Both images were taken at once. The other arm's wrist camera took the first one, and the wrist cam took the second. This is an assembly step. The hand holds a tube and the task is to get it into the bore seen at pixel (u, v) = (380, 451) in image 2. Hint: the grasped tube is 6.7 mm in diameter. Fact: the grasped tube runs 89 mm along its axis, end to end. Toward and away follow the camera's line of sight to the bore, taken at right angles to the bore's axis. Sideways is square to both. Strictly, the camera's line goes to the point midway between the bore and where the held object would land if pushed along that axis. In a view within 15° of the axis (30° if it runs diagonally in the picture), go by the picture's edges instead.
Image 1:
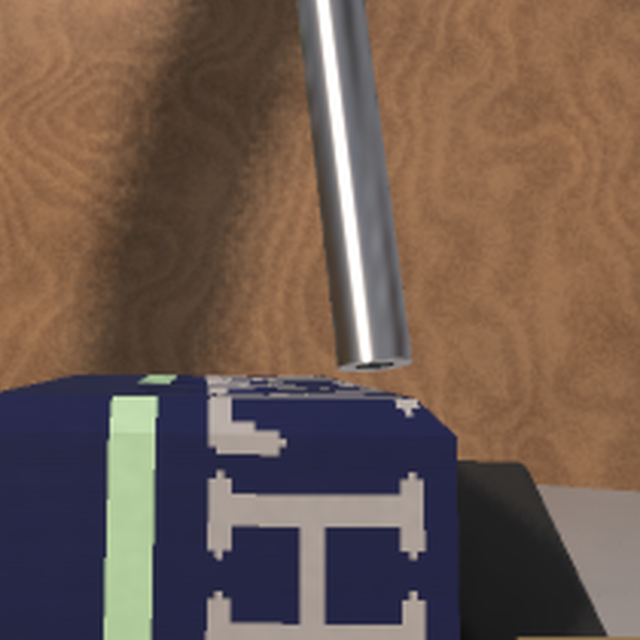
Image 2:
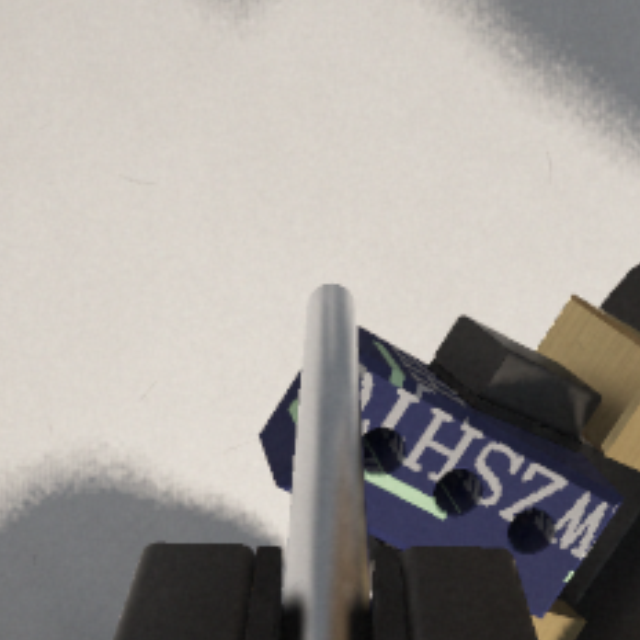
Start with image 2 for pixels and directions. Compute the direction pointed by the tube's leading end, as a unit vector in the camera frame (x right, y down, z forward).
[0.00, -0.25, 0.97]

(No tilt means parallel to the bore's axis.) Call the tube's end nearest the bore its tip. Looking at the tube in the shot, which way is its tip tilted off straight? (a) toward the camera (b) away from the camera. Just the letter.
b

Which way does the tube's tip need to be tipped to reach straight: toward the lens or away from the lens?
Toward the lens, by 6°.

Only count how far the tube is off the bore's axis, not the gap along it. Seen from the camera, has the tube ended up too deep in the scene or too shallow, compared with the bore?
Too shallow

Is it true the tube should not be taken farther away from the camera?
No

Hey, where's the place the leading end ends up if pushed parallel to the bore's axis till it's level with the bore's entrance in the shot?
(330, 305)

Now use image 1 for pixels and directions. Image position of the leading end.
(375, 365)

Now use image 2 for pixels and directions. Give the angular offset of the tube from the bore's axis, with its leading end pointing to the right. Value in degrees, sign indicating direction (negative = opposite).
10

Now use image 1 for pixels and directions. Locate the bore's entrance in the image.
(208, 378)

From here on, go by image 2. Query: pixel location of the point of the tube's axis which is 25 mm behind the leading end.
(330, 368)

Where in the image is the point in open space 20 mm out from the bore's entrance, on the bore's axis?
(417, 515)

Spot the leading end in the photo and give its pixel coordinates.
(331, 306)

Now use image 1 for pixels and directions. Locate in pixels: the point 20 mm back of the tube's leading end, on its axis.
(348, 152)

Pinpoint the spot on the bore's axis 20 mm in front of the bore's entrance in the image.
(212, 114)

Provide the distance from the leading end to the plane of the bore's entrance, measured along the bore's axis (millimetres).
1 mm

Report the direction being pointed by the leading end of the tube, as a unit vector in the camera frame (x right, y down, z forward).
[0.09, 0.94, -0.33]

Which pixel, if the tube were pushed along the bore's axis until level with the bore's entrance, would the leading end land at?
(375, 375)
